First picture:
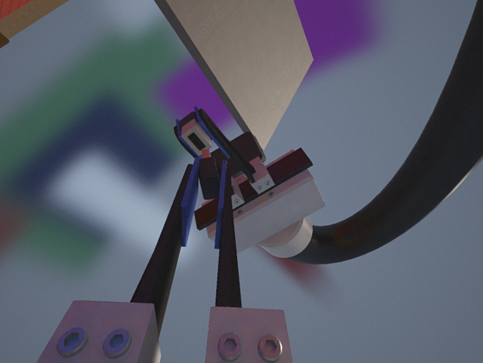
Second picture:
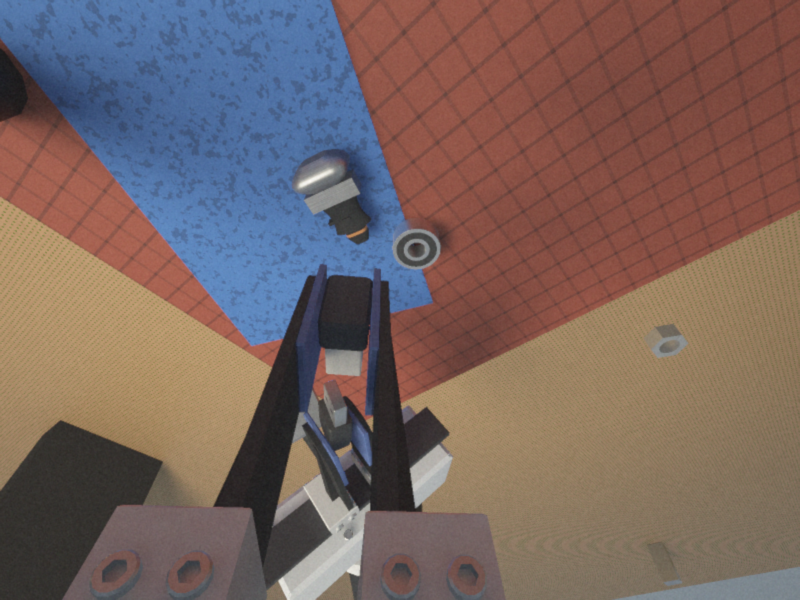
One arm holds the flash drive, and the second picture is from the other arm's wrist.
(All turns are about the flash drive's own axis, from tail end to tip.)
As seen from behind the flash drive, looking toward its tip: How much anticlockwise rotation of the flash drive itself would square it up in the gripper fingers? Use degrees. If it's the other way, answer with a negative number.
-13

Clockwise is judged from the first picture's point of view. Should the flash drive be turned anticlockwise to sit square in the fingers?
No
